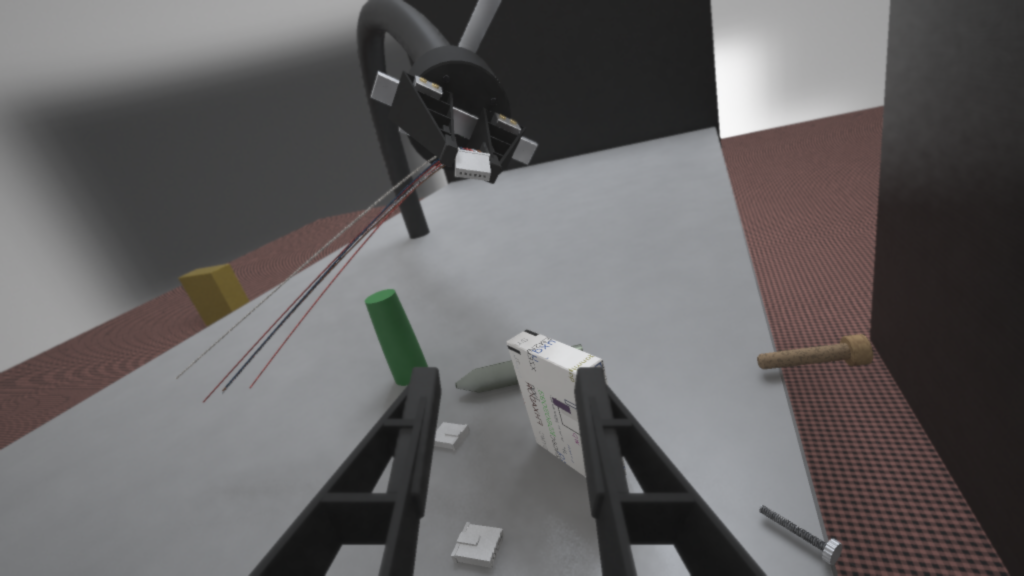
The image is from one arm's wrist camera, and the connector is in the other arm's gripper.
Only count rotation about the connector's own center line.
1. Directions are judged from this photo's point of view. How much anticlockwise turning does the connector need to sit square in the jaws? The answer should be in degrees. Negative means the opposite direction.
-15
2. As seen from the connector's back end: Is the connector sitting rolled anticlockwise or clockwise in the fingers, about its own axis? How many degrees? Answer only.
15 degrees clockwise
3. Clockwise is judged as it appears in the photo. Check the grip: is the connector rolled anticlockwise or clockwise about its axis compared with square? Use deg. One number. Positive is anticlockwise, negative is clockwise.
15
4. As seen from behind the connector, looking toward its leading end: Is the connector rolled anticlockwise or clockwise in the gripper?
Clockwise
